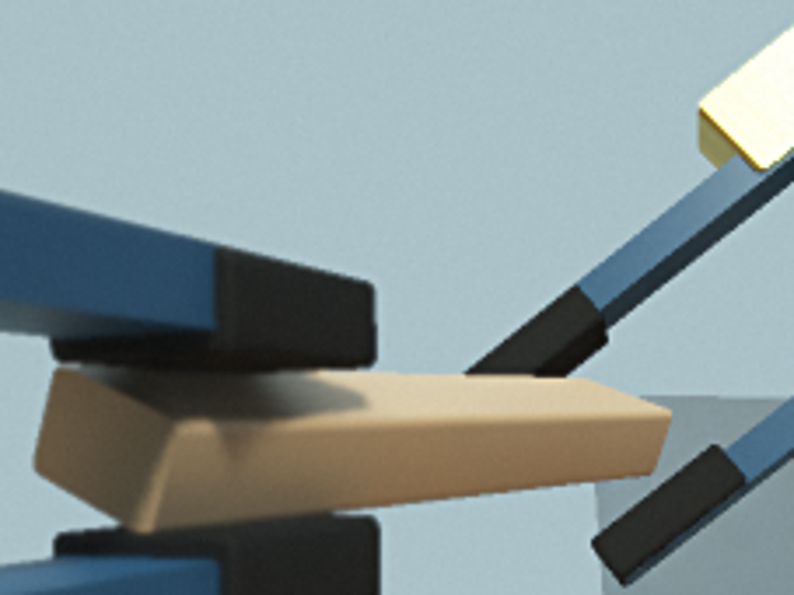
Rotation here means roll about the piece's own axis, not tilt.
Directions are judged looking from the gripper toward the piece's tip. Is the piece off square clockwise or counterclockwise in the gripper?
clockwise

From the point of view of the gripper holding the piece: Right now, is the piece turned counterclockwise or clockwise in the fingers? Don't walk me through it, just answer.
clockwise

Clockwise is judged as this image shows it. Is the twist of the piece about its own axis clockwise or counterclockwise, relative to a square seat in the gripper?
clockwise

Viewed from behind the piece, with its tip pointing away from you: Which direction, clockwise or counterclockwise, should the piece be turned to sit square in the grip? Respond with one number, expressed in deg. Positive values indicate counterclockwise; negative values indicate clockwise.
+21
